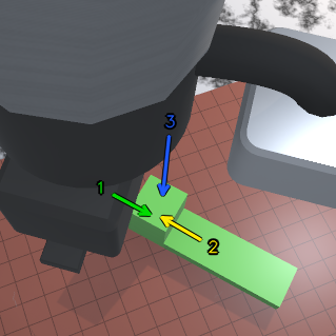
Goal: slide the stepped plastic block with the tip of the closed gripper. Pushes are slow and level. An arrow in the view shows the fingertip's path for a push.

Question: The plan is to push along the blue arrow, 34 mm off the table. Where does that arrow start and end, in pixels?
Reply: From (169, 136) to (162, 194)

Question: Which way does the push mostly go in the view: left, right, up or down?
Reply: down

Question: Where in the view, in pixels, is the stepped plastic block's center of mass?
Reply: (189, 232)

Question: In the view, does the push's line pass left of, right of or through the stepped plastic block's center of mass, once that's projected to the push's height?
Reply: Left of it

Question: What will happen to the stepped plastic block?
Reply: It slides, and turns counterclockwise by about 10° (seen from above).
